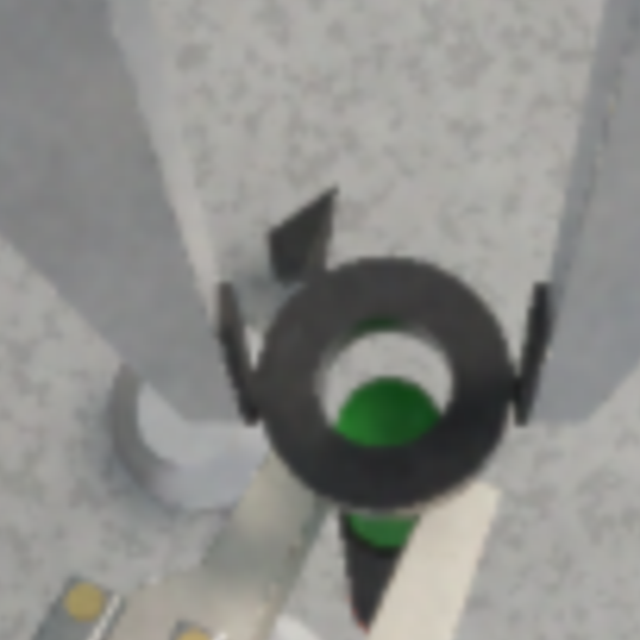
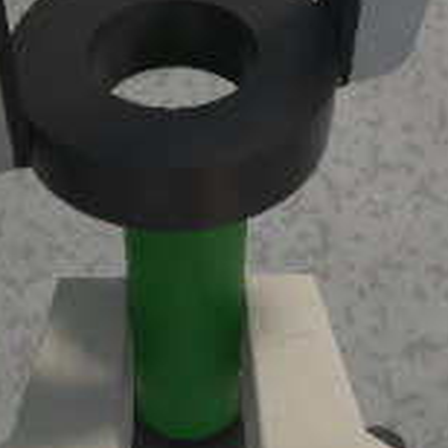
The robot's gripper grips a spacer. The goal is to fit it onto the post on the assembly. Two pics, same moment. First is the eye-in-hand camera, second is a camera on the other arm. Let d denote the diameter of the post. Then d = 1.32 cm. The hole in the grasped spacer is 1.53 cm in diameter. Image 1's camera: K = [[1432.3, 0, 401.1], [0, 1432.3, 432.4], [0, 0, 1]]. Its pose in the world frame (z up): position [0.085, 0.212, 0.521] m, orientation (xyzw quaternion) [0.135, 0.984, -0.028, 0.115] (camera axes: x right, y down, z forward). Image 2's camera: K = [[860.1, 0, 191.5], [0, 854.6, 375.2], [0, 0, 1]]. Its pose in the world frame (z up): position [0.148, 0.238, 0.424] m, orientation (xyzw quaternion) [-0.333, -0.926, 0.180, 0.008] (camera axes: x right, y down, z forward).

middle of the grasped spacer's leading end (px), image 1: (388, 395)
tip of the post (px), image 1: (389, 425)
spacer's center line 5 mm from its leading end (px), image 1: (385, 386)
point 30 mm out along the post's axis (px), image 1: (387, 333)
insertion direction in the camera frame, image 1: [0.00, 0.32, 0.95]
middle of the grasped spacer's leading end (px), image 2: (175, 119)
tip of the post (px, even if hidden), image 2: (184, 180)
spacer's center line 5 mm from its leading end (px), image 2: (173, 76)
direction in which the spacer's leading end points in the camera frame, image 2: [0.01, 0.53, 0.85]
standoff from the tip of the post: 6.1 mm
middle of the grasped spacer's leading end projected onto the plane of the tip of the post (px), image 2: (176, 171)
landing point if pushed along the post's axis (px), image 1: (388, 412)
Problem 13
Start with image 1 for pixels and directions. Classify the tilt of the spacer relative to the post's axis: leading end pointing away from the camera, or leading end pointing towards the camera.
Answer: away
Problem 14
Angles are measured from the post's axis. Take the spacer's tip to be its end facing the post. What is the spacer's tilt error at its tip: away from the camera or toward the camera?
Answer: The tip is off by 7.6° away from the camera.
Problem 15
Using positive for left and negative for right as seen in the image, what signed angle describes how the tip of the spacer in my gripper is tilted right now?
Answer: -3.6°
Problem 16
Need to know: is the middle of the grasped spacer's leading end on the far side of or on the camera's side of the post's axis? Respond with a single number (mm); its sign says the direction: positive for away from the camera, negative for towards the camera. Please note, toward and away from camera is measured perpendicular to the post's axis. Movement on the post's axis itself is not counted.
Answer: 1.8
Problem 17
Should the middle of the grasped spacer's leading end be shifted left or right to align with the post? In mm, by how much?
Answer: right, 0.1 mm
